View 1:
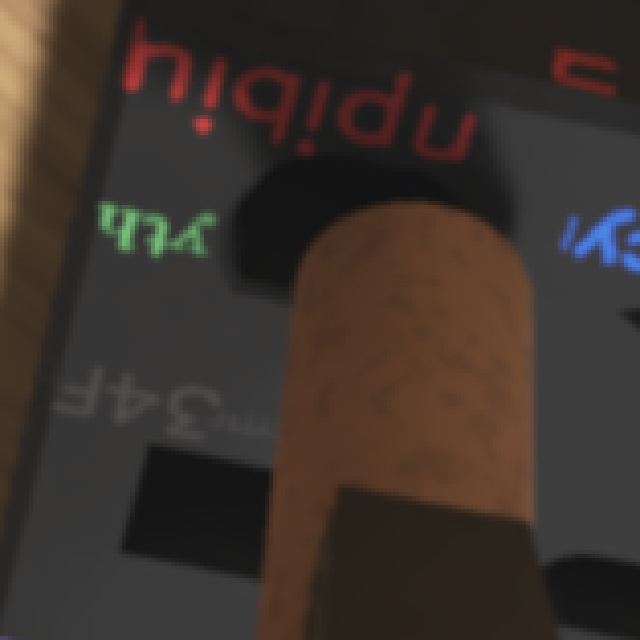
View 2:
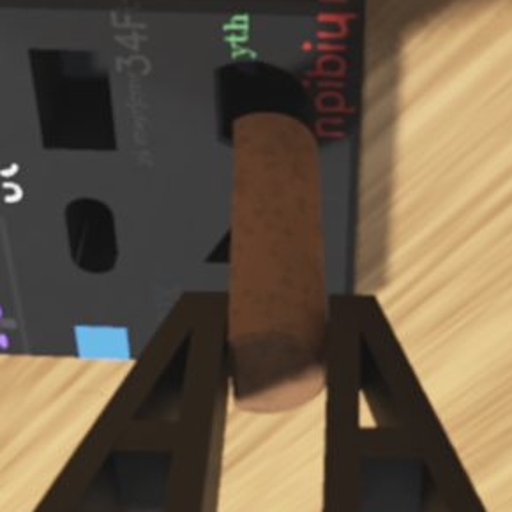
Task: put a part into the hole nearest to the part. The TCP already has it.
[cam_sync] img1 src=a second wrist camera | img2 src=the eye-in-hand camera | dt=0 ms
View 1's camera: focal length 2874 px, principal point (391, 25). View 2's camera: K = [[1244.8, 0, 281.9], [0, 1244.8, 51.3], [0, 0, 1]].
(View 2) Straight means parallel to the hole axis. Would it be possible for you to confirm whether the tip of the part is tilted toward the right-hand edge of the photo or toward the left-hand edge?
It is tilted toward the left-hand edge.

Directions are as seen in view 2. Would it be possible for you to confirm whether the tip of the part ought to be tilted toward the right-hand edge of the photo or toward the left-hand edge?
It ought to be tilted toward the right-hand edge.

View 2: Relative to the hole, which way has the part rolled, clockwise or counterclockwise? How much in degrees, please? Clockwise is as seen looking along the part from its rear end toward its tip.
counterclockwise, 1.4°
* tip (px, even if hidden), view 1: (413, 291)

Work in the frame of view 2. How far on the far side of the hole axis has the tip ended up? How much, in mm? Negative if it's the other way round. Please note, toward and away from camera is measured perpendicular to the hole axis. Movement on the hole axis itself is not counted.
3
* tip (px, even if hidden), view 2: (266, 149)
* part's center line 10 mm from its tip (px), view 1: (405, 423)

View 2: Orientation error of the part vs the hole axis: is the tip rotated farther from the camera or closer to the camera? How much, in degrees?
farther, 0.7°

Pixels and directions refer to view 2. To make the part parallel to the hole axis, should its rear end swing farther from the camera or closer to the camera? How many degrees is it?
farther, 0.7°
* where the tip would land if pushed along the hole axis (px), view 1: (416, 241)
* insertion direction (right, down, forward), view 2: [0.05, -0.60, 0.80]
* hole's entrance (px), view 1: (350, 253)
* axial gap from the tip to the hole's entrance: 4 mm
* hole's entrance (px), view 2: (252, 107)

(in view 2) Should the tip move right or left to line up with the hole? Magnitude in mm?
left, 2 mm

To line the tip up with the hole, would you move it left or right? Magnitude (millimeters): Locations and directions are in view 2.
left, 2 mm
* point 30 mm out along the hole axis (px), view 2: (230, 304)
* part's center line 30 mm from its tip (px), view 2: (266, 355)
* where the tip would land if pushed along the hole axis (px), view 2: (268, 127)

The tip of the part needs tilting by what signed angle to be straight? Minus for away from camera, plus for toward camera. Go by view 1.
+3.7°
